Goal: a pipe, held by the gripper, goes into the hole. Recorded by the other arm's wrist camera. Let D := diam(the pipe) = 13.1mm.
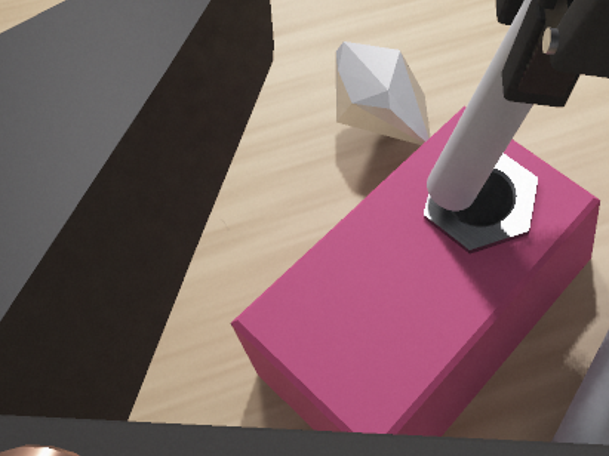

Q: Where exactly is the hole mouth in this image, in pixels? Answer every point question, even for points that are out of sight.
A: (481, 195)

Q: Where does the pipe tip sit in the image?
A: (451, 188)

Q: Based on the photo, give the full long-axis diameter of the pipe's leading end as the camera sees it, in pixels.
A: 51 px

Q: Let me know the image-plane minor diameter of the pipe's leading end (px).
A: 41 px

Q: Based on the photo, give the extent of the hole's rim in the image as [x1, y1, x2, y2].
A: [449, 168, 513, 224]

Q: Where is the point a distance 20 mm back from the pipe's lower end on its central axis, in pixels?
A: (477, 143)

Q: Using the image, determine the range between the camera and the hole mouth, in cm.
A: 23.8 cm

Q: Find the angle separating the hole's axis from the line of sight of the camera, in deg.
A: 31°

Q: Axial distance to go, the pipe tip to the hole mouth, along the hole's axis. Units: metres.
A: 0.0035 m

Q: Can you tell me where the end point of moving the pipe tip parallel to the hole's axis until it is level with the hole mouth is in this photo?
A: (451, 195)

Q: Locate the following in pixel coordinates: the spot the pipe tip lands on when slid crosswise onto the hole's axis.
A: (481, 188)

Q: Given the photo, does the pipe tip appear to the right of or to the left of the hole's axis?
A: Left

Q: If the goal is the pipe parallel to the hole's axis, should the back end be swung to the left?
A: Yes
